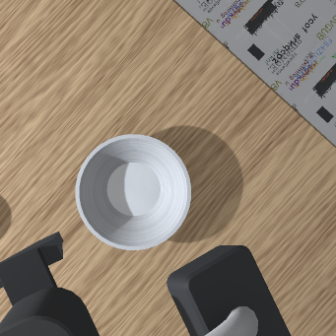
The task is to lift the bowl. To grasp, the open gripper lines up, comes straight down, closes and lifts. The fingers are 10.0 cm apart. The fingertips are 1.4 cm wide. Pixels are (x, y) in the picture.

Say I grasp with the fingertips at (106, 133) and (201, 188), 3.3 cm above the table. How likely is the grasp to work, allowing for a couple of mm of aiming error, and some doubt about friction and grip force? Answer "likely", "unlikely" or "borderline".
borderline
